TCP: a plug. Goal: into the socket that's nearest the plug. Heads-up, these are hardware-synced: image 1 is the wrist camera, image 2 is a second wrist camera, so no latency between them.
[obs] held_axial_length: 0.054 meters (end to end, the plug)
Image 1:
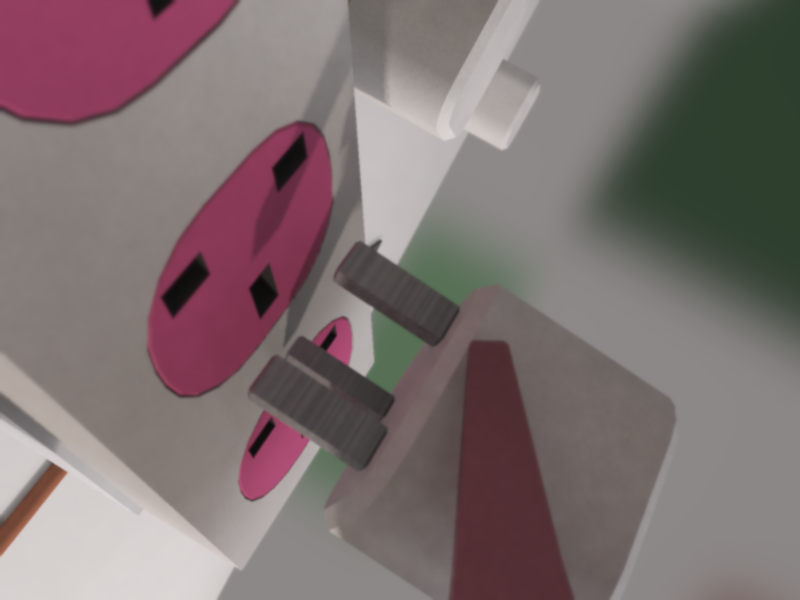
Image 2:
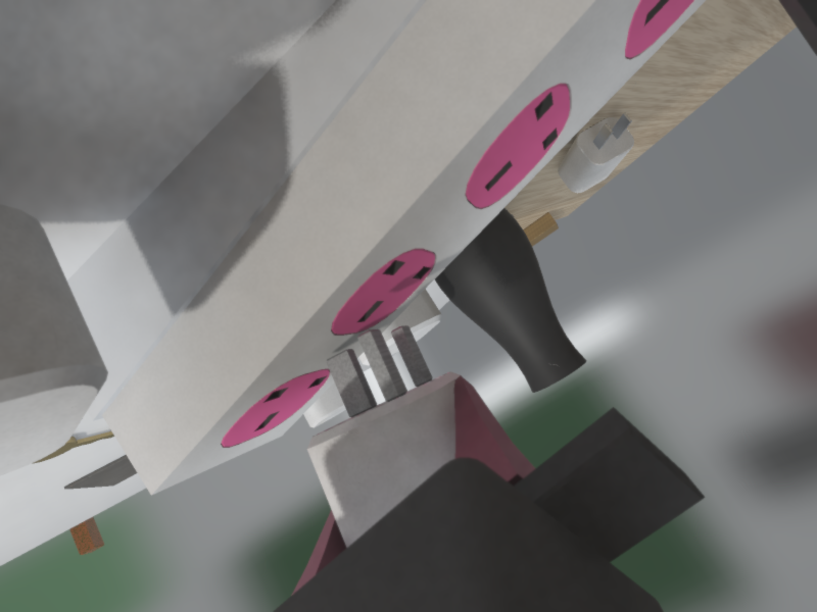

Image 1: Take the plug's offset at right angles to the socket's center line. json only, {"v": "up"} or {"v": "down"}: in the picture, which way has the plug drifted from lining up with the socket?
{"v": "down"}
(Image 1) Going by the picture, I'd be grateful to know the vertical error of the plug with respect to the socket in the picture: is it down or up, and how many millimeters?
Down, 7 mm
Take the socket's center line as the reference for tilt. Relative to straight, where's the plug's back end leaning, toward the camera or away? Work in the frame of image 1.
It's leaning away from the camera.
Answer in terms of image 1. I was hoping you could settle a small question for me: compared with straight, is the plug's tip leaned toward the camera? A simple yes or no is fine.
Yes
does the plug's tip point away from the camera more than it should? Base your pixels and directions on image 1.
no
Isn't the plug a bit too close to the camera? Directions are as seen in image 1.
No
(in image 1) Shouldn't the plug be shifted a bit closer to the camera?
Yes
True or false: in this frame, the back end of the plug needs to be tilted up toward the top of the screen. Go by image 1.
True
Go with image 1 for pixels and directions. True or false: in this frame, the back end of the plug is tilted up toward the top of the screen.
False
